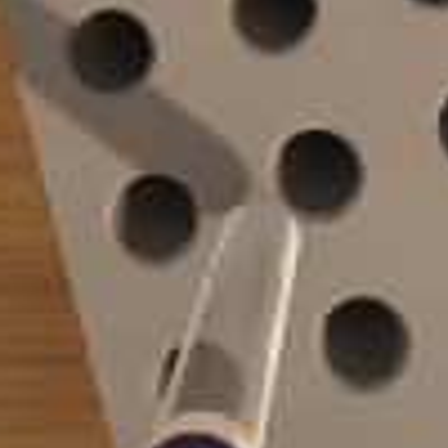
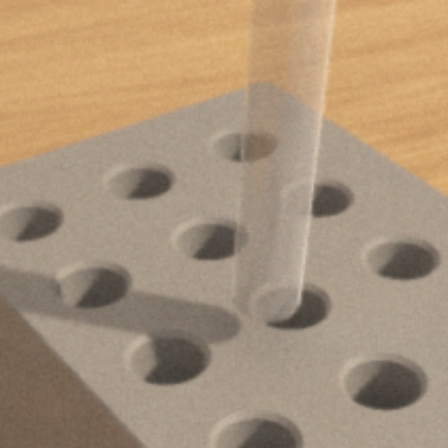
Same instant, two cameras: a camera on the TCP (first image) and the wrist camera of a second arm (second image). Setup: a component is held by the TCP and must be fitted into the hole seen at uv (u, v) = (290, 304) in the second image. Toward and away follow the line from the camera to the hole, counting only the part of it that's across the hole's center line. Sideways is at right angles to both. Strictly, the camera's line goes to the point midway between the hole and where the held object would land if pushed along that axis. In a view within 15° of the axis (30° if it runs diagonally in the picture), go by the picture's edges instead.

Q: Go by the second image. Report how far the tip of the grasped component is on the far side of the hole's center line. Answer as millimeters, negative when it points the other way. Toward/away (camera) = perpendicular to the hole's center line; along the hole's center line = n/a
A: -7.2

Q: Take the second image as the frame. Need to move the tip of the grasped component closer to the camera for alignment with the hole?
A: no

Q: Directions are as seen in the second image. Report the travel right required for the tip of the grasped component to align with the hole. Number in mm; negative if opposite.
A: 3.4

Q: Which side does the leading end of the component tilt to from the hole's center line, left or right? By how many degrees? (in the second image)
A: left, 4°

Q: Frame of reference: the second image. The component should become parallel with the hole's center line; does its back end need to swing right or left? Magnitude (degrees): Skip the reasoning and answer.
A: left, 4°

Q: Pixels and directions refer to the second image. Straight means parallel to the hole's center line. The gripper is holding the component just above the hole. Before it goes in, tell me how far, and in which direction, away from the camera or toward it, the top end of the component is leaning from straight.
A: 2 degrees, toward the camera

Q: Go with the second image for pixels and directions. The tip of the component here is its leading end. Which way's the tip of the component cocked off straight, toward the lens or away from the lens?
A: Away
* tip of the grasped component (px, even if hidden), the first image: (260, 235)
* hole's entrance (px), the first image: (315, 174)
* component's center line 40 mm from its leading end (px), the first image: (216, 406)
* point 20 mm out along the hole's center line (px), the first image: (294, 228)
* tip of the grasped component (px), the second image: (265, 303)
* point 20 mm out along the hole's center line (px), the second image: (293, 178)
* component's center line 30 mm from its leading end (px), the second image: (284, 96)
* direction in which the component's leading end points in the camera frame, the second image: [-0.07, 0.70, 0.72]
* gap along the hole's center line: 5.5 mm
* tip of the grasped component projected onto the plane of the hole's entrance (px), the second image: (265, 335)
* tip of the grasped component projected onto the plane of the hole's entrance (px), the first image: (267, 220)

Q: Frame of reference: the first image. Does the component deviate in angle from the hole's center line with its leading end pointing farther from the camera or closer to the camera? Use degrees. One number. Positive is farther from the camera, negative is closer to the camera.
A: -1

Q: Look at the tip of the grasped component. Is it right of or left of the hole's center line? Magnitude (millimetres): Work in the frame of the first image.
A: left, 3.1 mm

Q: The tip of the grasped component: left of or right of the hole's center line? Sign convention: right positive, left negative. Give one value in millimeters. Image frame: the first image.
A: -3.1
